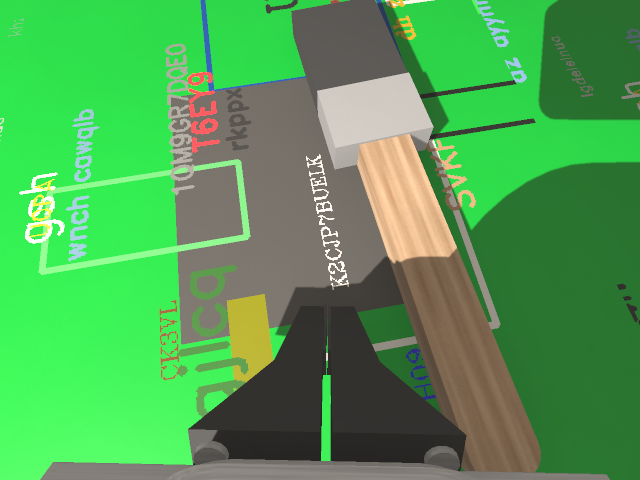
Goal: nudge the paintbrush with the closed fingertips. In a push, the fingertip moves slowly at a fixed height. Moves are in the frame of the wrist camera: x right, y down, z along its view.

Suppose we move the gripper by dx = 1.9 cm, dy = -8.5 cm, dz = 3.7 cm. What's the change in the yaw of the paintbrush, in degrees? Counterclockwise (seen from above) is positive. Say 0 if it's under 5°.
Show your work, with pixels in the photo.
The push goes from (327, 316) to (375, 80).
In the photo, it goes mostly up.
The center of mass is at (385, 158).
The push's line passes left of the center of mass.
Pushing up, left of the center of mass, turns it clockwise.
Answer: -11
